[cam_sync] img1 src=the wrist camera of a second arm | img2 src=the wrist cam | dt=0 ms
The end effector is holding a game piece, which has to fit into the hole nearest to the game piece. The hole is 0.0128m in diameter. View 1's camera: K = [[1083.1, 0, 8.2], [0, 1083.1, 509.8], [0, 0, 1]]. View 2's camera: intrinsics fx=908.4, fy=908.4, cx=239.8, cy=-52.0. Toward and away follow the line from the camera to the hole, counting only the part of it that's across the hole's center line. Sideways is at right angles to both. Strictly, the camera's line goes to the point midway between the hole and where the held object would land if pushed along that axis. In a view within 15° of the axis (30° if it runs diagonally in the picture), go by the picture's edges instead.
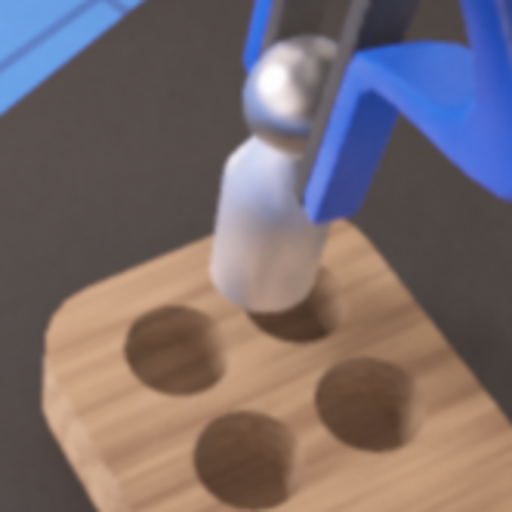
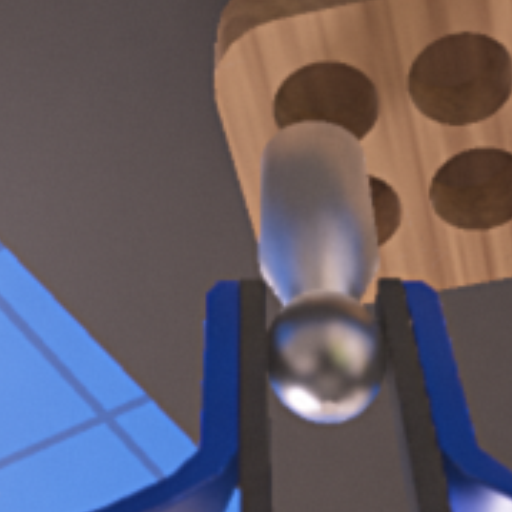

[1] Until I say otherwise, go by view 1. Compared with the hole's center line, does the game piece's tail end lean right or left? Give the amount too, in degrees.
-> Left, 4°
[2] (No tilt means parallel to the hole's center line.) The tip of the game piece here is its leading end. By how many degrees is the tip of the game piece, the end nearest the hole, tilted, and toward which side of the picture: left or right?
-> 4° to the right
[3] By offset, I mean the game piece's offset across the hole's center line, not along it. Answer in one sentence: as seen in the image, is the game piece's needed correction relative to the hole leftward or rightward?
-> Its needed correction is rightward.
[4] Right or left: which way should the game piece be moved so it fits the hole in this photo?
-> right
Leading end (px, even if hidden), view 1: (262, 271)
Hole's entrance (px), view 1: (294, 298)
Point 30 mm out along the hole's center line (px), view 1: (367, 116)
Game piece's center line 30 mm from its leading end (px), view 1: (307, 72)
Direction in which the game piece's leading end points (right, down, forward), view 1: [0.07, 0.42, 0.91]
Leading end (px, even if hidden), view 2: (312, 160)
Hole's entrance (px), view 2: (326, 107)
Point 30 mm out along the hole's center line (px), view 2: (355, 293)
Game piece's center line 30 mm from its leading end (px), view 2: (327, 385)
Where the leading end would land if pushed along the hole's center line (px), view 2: (310, 138)
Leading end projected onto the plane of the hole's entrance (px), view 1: (254, 293)
